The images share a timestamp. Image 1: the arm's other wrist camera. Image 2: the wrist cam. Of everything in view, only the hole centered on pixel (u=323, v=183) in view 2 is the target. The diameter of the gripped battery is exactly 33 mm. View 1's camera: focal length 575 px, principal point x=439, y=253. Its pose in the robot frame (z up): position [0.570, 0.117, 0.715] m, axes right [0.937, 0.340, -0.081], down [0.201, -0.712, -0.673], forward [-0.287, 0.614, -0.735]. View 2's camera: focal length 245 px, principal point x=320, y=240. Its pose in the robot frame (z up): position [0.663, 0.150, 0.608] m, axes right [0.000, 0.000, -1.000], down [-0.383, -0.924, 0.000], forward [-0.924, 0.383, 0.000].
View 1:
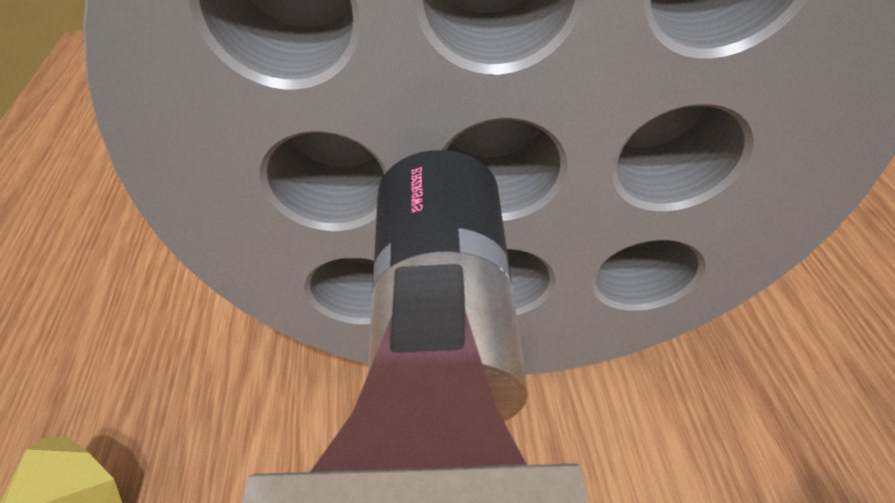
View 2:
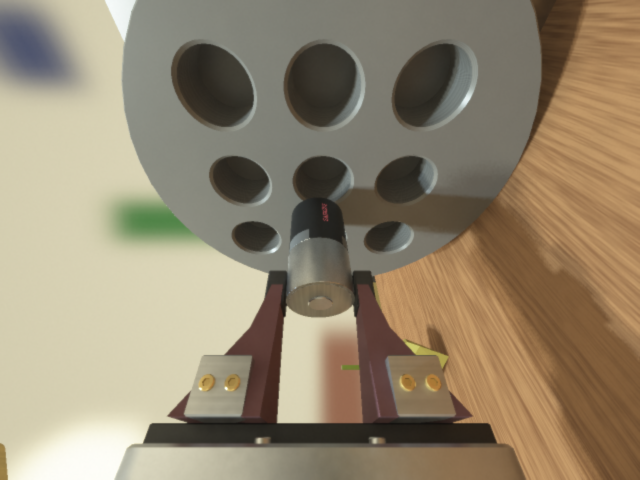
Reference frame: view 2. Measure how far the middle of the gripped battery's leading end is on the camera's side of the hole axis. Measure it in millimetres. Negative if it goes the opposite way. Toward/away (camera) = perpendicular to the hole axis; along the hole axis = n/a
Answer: -17.9
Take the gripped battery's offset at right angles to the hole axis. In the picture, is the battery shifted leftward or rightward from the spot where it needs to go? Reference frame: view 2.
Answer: It's shifted leftward.
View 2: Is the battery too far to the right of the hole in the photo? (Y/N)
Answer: N
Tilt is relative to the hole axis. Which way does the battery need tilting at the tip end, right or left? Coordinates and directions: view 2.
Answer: Right
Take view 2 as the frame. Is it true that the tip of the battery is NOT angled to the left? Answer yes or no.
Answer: no
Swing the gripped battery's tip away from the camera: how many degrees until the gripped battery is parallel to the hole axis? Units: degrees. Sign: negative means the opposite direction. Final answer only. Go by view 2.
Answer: -2
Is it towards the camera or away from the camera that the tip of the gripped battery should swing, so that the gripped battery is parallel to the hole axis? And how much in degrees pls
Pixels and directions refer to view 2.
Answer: towards, 2°
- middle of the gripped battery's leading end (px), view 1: x=438, y=196
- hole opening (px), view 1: x=500, y=173
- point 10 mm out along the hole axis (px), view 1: x=503, y=196
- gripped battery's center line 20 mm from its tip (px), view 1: x=440, y=251
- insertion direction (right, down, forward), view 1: [0.00, -0.74, 0.68]
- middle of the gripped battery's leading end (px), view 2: x=317, y=217
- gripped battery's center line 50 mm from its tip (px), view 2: x=319, y=282
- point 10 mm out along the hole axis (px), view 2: x=323, y=192
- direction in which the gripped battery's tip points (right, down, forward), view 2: [-0.03, -0.72, 0.70]
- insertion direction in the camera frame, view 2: [0.00, -0.74, 0.68]
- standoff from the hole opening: 12.4 mm
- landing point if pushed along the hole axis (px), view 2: x=317, y=205
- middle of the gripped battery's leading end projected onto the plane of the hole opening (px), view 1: x=438, y=167
